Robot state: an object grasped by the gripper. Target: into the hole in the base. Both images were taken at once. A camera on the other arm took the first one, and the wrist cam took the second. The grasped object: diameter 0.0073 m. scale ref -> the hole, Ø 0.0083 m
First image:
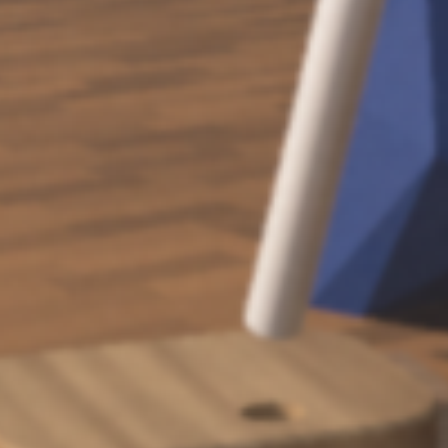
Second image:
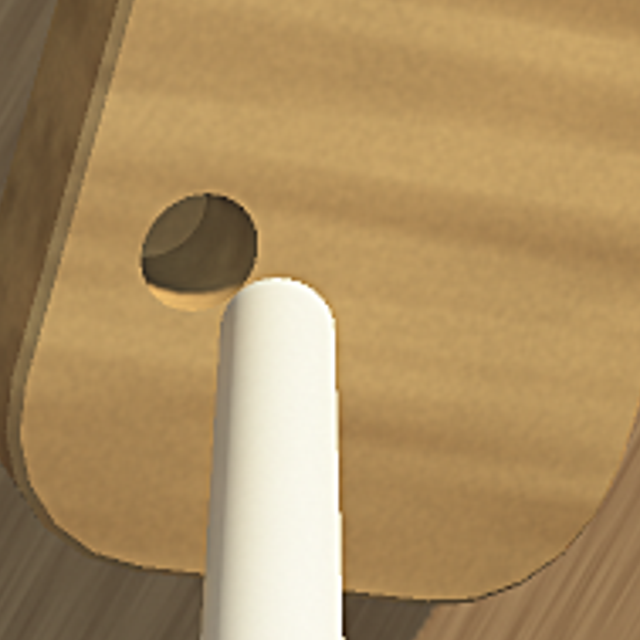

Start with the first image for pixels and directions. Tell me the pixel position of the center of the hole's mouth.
(272, 411)
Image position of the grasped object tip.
(274, 323)
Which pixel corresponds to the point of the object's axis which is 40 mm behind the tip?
(343, 41)
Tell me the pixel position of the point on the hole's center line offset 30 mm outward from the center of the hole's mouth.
(269, 179)
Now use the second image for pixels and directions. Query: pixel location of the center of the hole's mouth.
(199, 252)
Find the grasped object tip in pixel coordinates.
(277, 332)
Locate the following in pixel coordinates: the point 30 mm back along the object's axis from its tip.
(273, 545)
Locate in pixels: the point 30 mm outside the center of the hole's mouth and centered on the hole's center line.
(369, 432)
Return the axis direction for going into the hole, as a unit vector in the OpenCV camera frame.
[-0.35, -0.23, 0.91]
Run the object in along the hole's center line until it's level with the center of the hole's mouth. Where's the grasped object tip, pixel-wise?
(218, 270)
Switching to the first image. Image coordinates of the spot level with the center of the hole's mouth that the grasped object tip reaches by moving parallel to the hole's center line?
(275, 407)
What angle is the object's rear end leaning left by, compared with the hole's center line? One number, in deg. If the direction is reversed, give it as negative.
-12
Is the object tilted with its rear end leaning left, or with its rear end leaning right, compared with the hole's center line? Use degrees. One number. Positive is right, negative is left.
12
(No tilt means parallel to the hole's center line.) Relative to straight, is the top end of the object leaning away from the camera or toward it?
It leans 17 degrees toward the camera.
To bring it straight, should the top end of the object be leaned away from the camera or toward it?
Lean it 17 degrees away from the camera.
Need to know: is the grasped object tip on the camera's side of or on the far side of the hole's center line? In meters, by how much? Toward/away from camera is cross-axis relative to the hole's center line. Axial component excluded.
far side, 0.0019 m
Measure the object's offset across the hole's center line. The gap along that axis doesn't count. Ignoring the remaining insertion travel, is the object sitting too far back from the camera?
Yes.
